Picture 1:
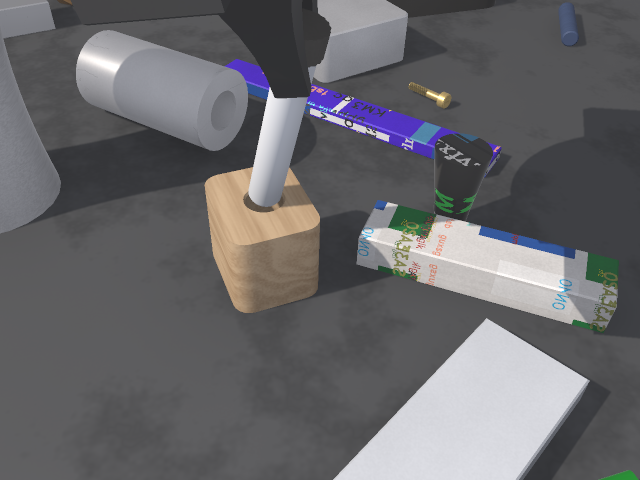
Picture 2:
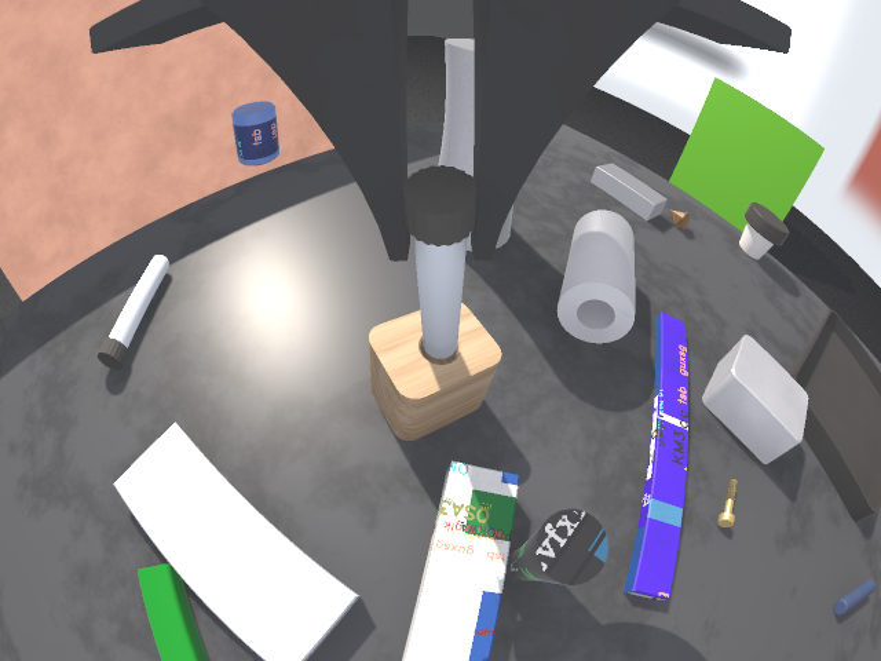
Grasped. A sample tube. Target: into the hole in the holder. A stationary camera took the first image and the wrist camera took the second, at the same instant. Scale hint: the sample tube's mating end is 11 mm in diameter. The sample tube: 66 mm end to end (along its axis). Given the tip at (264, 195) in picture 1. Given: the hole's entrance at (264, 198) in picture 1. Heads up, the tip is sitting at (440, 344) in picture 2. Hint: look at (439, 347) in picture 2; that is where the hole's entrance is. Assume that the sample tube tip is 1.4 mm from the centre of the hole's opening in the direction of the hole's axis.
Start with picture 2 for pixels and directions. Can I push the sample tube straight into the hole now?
Not yet. Swing the sample tube's tail end 5° to the right and 14° further from the camera, pivoting on its tip. Then push it straight in.
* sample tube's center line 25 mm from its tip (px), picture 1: (277, 141)
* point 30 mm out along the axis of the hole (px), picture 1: (260, 121)
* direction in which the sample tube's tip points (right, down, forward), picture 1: [-0.22, 0.61, 0.76]
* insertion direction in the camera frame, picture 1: [-0.02, 0.74, 0.67]
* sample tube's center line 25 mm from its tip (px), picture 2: (440, 304)
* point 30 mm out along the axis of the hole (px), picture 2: (453, 279)
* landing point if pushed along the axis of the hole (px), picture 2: (439, 347)
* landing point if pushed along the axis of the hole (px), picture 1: (264, 198)
